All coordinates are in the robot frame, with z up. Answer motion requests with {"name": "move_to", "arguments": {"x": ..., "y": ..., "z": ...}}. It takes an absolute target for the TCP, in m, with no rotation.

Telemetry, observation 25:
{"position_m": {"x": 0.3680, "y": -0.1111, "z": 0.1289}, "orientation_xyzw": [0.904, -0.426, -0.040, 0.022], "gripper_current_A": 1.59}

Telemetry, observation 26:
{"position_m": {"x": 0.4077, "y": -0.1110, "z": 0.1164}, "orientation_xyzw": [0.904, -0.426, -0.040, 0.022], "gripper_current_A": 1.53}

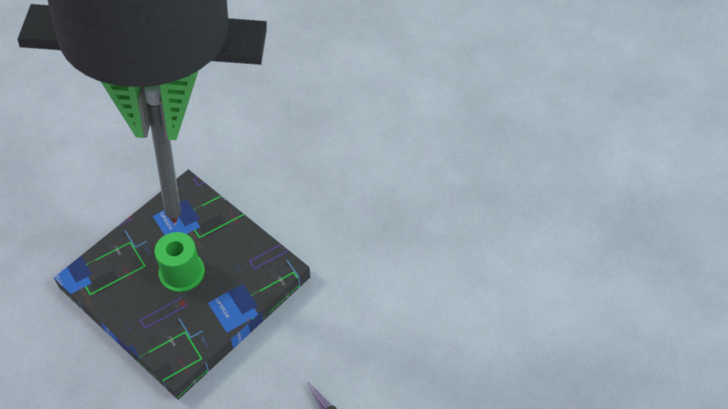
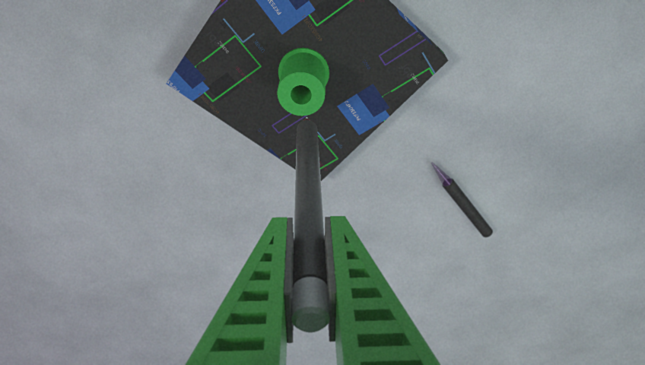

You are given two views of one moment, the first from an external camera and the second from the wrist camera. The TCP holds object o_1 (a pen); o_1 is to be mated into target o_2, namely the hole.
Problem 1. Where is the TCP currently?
{"x": 0.4077, "y": -0.1110, "z": 0.1164}
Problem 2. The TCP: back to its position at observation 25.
{"name": "move_to", "arguments": {"x": 0.3680, "y": -0.1111, "z": 0.1289}}
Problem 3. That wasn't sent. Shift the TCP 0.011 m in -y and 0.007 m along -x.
{"name": "move_to", "arguments": {"x": 0.4007, "y": -0.1220, "z": 0.1164}}
